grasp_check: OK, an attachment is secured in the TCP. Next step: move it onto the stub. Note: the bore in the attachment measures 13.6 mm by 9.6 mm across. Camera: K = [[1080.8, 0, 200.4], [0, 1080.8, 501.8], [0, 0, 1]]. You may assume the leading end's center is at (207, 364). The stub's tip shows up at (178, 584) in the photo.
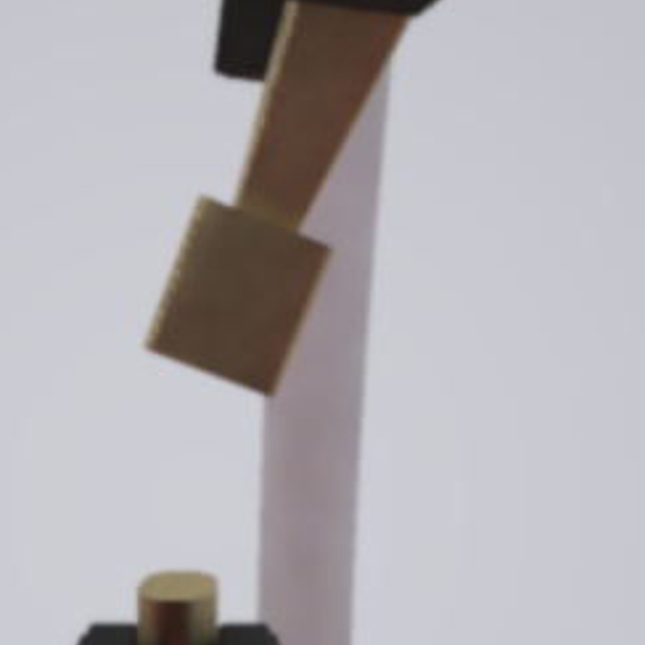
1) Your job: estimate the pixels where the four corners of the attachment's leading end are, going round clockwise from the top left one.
(147, 333), (263, 378), (275, 400), (141, 348)
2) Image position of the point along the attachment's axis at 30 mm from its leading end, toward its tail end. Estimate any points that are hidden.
(306, 109)
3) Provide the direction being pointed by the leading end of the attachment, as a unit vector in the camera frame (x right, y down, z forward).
[-0.36, 0.91, 0.21]
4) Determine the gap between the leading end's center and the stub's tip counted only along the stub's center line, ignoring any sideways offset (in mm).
27.0 mm
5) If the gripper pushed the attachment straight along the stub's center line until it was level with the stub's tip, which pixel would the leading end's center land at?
(206, 589)
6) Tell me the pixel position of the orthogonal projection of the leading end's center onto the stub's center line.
(178, 363)
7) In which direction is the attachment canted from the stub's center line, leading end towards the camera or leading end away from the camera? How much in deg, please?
away, 2 degrees
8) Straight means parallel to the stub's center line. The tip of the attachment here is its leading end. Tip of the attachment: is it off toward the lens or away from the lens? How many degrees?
Away from the lens, 2°
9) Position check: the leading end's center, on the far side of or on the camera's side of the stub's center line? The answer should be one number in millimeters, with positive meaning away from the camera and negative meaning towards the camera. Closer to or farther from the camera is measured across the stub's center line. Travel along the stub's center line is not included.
-1.8
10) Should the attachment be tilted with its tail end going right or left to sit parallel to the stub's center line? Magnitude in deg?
left, 21 degrees
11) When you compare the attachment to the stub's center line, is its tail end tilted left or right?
right
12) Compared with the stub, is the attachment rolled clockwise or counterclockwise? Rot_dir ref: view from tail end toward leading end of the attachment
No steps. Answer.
counterclockwise
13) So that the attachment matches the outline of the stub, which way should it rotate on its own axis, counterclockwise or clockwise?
clockwise
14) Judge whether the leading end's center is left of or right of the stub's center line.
right
